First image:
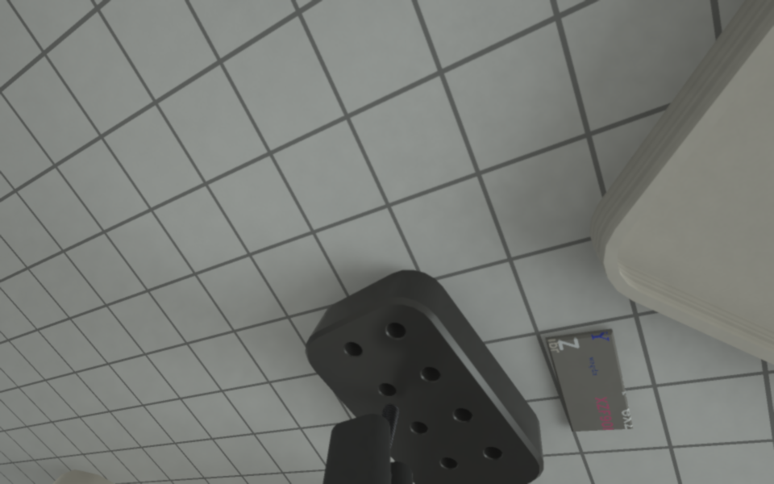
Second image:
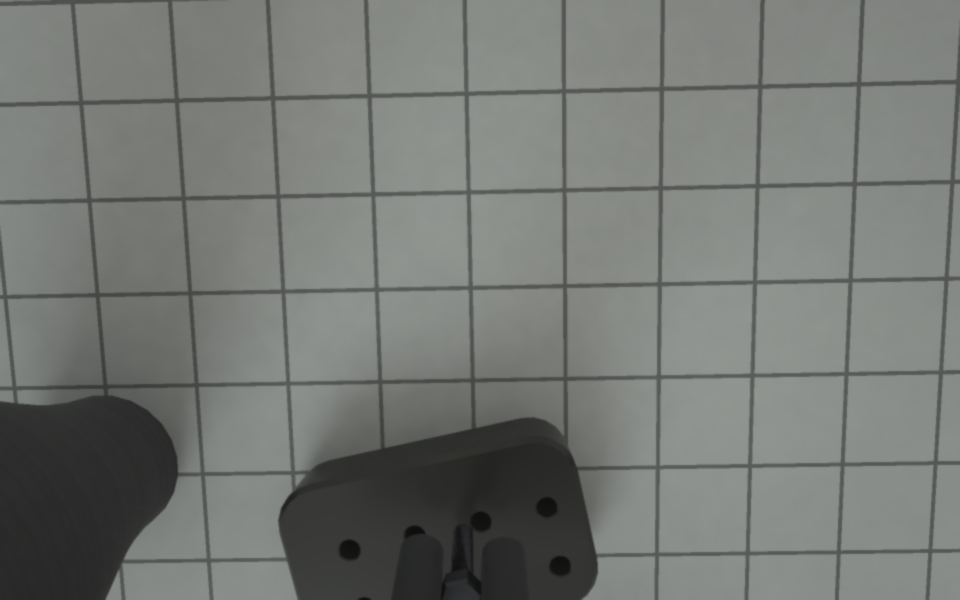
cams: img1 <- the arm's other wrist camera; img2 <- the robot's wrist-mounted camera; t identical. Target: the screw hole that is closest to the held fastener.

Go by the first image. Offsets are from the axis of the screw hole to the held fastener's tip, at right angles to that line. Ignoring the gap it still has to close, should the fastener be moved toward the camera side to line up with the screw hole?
Yes
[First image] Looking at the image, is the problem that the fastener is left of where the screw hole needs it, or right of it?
It's right of it.
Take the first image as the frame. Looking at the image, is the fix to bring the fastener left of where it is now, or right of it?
The fix is to bring it left.
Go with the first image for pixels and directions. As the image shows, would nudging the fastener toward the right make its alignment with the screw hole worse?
Yes
